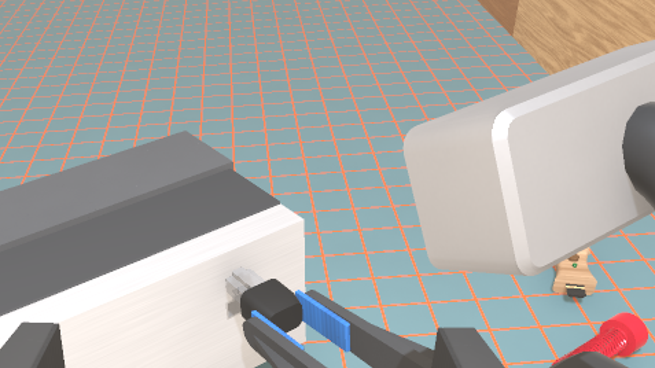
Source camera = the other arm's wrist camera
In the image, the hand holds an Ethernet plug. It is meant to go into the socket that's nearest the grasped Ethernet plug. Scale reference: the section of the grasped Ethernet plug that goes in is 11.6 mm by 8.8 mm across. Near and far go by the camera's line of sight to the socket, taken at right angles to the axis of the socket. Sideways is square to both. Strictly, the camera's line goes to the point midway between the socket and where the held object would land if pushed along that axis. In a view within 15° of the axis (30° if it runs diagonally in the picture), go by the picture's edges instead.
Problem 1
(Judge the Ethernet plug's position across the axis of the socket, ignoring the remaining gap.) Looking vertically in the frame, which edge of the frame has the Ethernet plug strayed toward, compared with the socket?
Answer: The top edge
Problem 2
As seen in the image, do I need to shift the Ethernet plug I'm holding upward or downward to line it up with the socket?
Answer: downward
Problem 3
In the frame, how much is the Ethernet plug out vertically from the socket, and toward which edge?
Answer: 7 mm, toward the top edge
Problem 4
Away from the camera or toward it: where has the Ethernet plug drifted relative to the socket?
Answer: Toward it
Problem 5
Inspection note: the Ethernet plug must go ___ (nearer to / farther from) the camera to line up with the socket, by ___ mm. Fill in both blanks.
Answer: Farther from, 13 mm
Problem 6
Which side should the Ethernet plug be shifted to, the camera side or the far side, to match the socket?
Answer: The far side, 13 mm.
